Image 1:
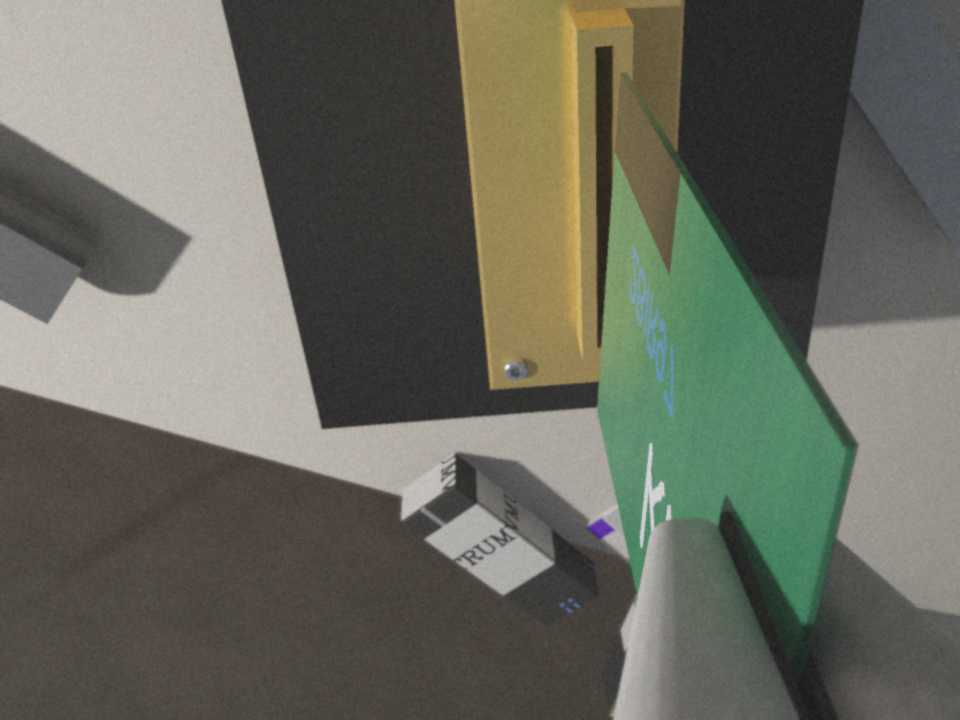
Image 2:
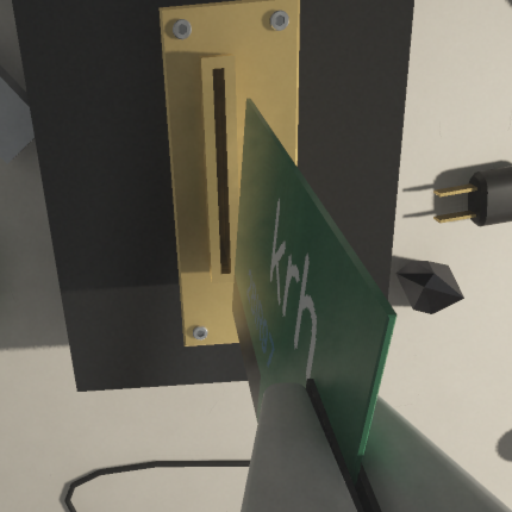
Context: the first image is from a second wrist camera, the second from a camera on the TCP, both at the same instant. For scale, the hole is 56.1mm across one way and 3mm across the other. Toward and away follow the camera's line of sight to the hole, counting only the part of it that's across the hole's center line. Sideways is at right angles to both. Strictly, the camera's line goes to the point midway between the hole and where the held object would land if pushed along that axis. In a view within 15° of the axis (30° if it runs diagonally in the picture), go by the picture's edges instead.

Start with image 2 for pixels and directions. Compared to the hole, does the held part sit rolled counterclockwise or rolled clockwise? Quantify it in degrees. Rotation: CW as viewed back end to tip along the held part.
Clockwise, 4°

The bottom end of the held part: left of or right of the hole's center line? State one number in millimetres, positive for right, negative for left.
0.7

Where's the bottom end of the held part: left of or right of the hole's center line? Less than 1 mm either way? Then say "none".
none

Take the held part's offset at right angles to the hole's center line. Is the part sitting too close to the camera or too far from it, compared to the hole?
Too far

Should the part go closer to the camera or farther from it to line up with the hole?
Closer

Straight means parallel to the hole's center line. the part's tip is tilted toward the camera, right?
yes
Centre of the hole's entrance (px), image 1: (604, 212)
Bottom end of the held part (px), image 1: (610, 258)
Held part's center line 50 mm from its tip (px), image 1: (675, 458)
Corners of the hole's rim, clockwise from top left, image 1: (595, 46), (614, 45), (612, 346), (597, 348)
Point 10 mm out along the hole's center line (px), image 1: (613, 241)
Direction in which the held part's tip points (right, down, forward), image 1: [-0.01, -0.50, 0.86]
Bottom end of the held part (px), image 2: (240, 213)
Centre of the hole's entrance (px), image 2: (222, 178)
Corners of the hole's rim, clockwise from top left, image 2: (212, 68), (224, 67), (231, 273), (221, 274)
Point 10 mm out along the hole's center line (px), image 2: (226, 188)
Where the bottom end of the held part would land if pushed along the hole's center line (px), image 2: (230, 191)
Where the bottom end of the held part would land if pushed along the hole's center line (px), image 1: (592, 194)
